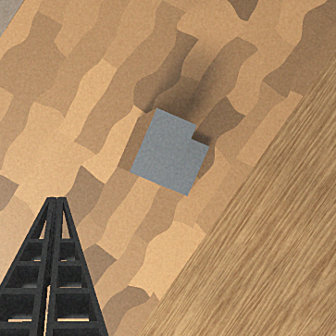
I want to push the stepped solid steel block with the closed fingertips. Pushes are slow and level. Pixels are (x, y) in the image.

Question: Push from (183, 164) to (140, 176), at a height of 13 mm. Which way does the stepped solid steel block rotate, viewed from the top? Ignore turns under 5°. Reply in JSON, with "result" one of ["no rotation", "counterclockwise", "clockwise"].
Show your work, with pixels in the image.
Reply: In the image, it goes mostly left.
The center of mass is at (155, 150). Projected to the push's height, it's at (150, 150).
The push's line passes below the center of mass.
Pushing left, below the center of mass, turns it clockwise.
Answer: {"result": "clockwise"}
